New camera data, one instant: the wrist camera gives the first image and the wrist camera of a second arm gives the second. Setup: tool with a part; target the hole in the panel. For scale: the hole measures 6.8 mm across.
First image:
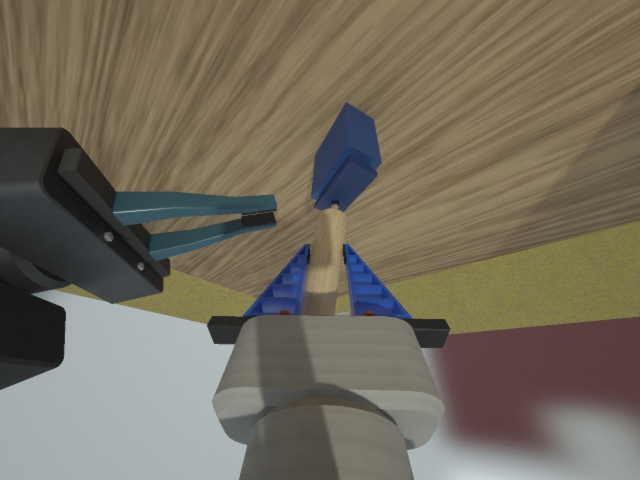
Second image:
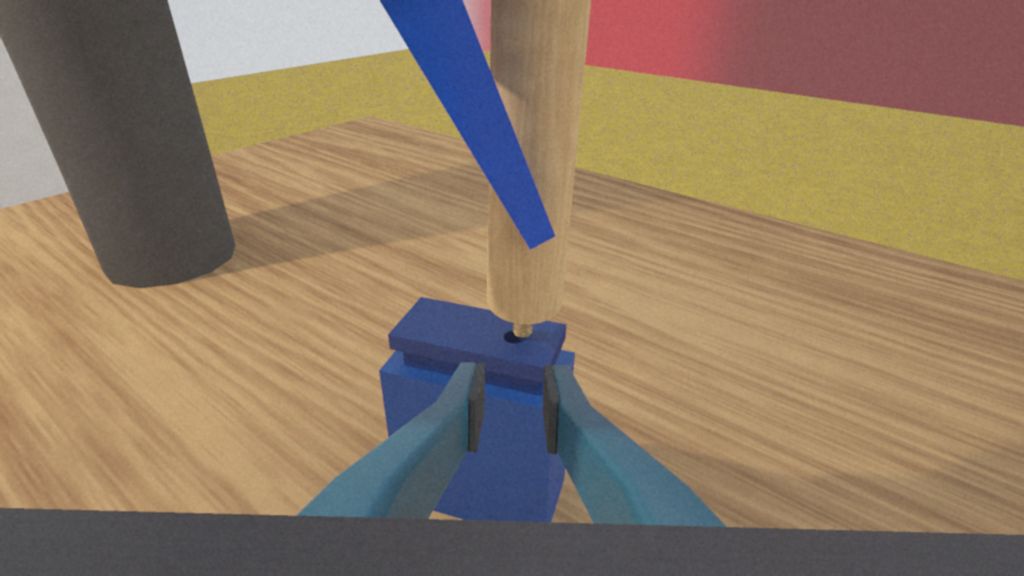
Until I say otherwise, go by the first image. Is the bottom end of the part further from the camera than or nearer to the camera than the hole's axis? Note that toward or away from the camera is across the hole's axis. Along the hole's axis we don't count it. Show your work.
The first image: tip at x=334, y=206, hole at x=334, y=202
The second image: tip at x=522, y=331, hole at x=514, y=336
Let g be the gap along the axis, d the offset away from the first image's camera, and s the offset to the right in the first image
s ≈ 0.0 mm
In the first image it looks 3.1 mm out along the axis: 0.71 g + 0.7 d = 3.1
In the second image it looks 2.7 mm across the axis (right is positive): 0.97 d - 0.23 s = 2.7
Solving: g = 1.6 mm, d = 2.8 mm
So: Further
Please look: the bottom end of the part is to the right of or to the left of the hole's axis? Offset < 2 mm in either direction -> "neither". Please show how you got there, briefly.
Tip at x=334, y=206, hole at x=334, y=202
Gap along the axis ≈ 1.7 mm
Pushed straight in, it lands at x=334, y=205
Its miss has a component of 0.1 px to the left
Scale that way ≈ 1.21 px/mm
Offset = 0.1 / 1.21 = 0.1 mm
So: neither
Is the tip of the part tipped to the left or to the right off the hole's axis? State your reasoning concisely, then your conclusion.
Tip at x=334, y=206
50 mm back along its center line: x=325, y=258
If it were straight, that would be at x=334, y=259
The difference has a component of 8.1 px to the left
At about 1.43 px/mm, that's 8.1 / 1.43 = 5.7 mm
Its rear end leans asin(5.7 / 50) = 7° that way, so its tip points to the right
So: Right
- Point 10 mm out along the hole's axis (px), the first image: x=334, y=211
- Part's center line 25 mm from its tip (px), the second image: x=526, y=267
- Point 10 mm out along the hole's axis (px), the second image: x=514, y=310
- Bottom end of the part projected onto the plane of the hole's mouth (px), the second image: x=522, y=335
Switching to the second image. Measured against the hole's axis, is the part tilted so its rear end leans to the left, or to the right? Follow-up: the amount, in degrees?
1° right
